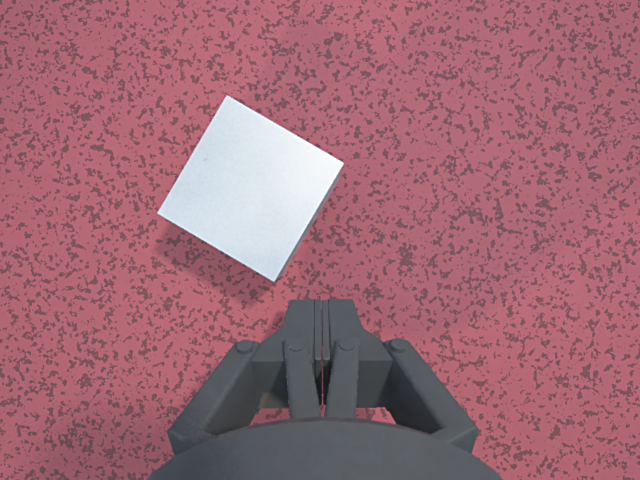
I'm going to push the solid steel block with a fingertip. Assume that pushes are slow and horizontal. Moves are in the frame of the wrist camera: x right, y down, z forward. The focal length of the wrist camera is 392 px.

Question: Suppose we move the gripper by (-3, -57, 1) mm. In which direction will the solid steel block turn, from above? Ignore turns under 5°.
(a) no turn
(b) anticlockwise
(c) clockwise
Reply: b
